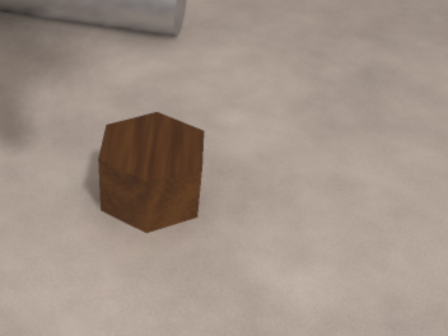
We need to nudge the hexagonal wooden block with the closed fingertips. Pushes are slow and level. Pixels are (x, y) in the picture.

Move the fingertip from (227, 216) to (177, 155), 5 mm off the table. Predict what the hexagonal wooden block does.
It slides, and turns counterclockwise by about 60° (seen from above).
